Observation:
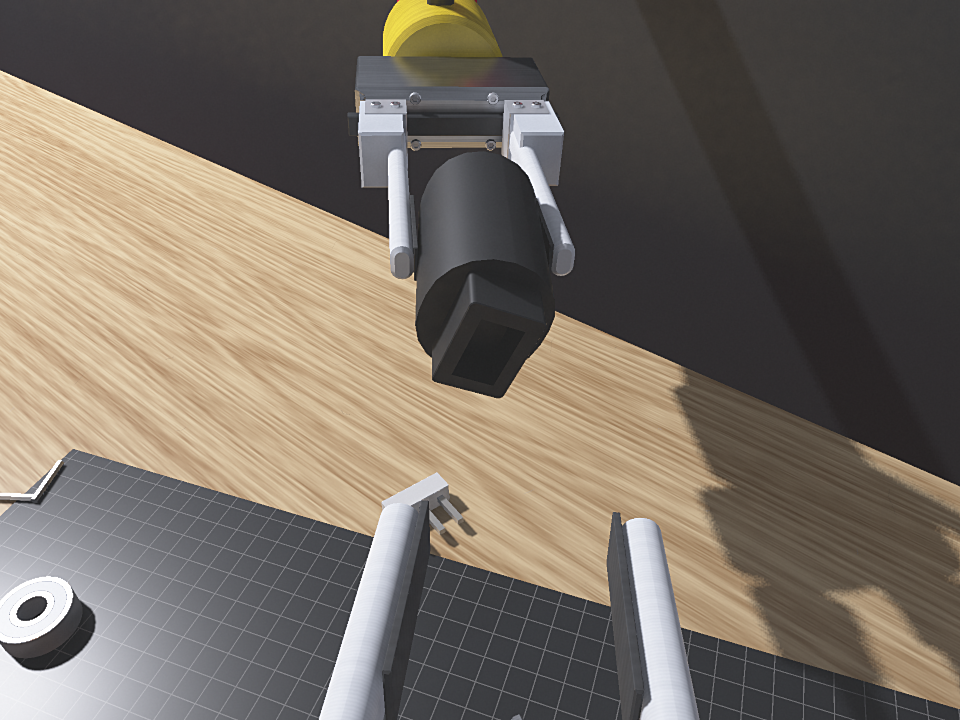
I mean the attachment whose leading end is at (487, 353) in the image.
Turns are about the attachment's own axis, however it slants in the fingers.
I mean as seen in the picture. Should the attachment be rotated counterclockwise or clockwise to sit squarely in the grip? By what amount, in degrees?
20° counterclockwise

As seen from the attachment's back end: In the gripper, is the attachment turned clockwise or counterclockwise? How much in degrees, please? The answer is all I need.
20° counterclockwise

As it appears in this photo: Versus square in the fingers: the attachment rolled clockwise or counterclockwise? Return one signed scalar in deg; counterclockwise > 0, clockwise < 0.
-20

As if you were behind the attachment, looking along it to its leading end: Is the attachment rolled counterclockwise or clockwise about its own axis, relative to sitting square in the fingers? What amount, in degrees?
20° counterclockwise
